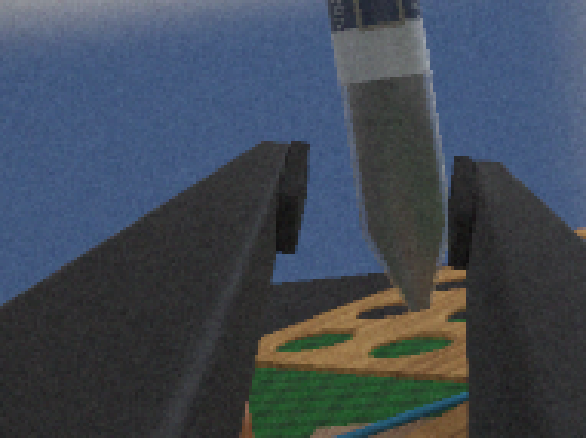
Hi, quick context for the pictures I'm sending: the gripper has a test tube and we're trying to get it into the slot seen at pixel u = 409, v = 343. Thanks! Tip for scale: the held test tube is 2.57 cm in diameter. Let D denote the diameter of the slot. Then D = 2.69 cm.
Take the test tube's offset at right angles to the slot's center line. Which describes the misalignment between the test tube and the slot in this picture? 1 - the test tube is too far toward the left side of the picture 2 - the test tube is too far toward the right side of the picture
2

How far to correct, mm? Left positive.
4.4 mm

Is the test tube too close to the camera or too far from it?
Too close

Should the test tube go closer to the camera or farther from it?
Farther
